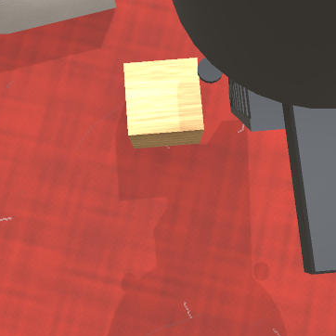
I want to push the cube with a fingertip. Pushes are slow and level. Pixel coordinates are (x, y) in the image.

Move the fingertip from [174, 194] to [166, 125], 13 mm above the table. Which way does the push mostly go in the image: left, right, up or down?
up

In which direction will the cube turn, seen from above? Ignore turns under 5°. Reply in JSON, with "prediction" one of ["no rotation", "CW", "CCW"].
{"prediction": "no rotation"}
